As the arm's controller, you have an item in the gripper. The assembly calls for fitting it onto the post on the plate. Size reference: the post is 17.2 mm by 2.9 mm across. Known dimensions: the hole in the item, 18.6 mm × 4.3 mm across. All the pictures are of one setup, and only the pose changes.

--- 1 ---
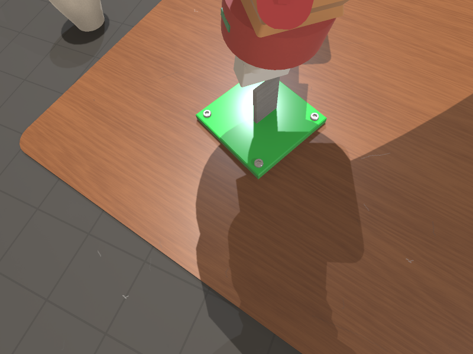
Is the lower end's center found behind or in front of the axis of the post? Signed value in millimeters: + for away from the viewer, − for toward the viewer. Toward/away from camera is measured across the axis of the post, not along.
-3.2
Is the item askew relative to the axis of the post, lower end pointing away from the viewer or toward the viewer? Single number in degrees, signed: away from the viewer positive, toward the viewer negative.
8.7
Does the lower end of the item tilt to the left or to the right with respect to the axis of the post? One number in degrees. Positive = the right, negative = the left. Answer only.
-9.2
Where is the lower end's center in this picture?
[260, 71]
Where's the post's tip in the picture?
[266, 82]
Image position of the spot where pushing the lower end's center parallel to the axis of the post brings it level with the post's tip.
[260, 87]
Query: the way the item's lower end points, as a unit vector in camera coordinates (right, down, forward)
[-0.09, 0.25, 0.97]

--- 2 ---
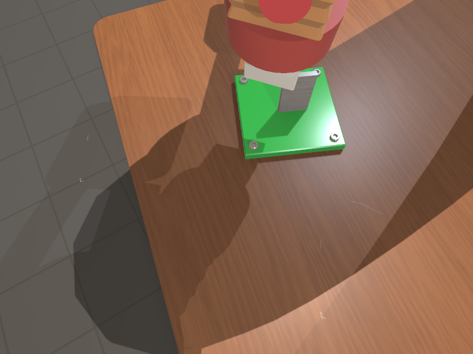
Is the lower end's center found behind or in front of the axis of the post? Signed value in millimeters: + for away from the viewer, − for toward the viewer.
-6.8
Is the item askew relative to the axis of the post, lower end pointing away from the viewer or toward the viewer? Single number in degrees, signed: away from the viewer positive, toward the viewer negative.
8.7
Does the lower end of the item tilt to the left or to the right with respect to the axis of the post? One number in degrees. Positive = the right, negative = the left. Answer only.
-2.5
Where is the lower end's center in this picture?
[271, 74]
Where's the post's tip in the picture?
[300, 74]
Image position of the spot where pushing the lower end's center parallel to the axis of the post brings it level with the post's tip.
[270, 80]
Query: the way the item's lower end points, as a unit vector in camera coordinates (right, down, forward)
[0.01, 0.26, 0.97]

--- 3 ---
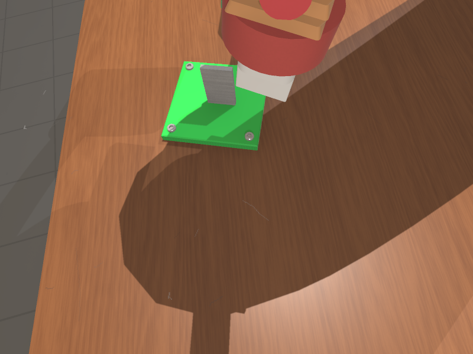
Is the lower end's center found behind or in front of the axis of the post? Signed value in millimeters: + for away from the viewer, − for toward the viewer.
-17.3
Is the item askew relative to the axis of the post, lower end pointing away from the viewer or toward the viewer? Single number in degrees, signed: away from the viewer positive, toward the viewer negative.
2.7
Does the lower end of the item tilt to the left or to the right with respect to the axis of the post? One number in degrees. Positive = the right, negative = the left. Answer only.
-7.1
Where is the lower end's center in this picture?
[263, 85]
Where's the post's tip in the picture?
[216, 67]
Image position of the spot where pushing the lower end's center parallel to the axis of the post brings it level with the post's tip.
[263, 89]
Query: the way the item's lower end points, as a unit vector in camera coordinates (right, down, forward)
[-0.06, 0.36, 0.93]

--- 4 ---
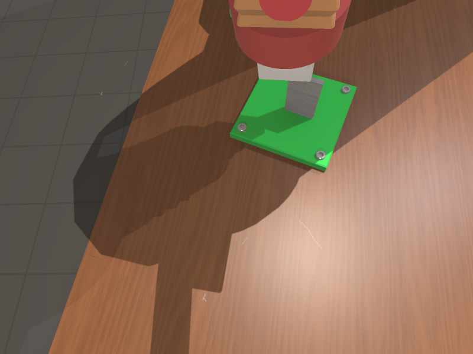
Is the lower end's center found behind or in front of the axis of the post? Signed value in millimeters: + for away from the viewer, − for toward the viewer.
1.2
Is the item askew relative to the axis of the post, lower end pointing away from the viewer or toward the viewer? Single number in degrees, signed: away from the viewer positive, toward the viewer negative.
9.9
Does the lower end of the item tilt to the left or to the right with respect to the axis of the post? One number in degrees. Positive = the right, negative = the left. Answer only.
2.2
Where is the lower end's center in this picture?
[285, 70]
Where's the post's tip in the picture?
[306, 77]
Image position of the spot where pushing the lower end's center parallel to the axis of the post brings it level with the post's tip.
[285, 73]
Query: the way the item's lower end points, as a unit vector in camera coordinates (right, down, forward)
[0.14, 0.24, 0.96]

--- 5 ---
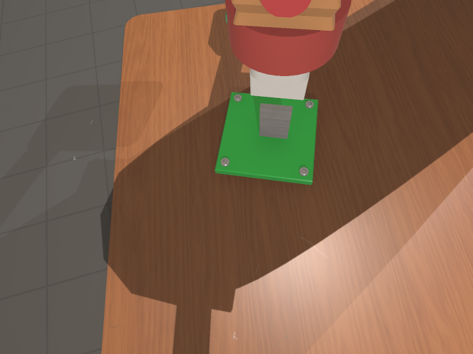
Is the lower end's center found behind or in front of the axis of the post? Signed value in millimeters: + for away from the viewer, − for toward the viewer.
0.0
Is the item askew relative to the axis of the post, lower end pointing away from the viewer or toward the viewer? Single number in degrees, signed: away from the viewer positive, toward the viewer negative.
0.0
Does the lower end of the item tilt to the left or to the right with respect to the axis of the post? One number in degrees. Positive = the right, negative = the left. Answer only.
0.0
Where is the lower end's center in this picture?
[277, 88]
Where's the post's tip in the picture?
[276, 106]
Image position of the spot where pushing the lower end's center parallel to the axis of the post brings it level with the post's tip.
[276, 106]
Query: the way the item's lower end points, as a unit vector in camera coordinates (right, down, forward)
[0.06, 0.40, 0.92]

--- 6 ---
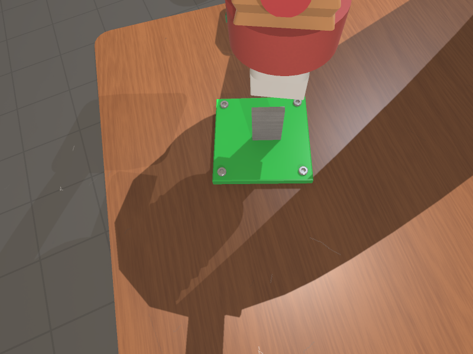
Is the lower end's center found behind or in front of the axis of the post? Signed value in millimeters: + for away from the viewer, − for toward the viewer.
4.0
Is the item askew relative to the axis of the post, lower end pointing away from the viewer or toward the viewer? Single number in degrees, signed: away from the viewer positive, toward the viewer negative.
0.0
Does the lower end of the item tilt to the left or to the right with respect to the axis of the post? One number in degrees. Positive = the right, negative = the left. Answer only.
0.0
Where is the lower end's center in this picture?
[277, 88]
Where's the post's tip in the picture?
[268, 109]
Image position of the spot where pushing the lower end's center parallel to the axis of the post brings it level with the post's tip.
[276, 103]
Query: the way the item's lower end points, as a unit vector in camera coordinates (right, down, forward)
[0.06, 0.40, 0.92]
